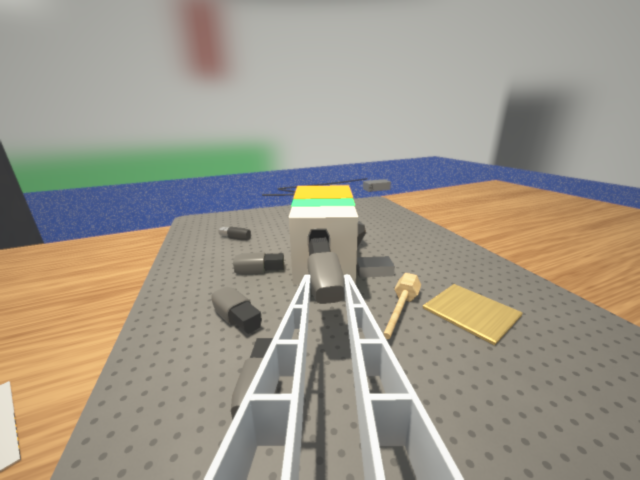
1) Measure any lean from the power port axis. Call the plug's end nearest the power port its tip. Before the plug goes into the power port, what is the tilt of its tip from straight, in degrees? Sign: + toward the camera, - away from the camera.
+13°
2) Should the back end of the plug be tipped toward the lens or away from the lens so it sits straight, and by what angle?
Toward the lens, 13°
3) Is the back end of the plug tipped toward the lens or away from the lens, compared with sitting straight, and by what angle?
Away from the lens, 13°
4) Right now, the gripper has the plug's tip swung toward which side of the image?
Left
